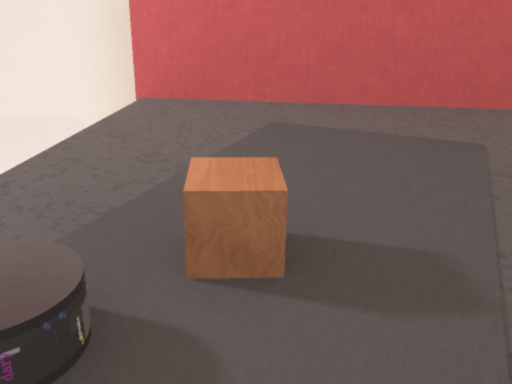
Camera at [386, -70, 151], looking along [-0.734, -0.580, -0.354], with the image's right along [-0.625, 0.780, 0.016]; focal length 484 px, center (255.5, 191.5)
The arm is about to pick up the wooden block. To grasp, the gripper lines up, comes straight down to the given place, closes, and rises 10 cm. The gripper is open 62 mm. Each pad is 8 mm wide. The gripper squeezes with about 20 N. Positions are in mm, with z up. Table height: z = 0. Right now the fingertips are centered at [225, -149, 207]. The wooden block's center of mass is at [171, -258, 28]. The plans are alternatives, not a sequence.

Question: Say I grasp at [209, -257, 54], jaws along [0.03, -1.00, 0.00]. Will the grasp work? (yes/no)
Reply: no

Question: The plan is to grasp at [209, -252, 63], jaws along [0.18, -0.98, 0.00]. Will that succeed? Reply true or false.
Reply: false
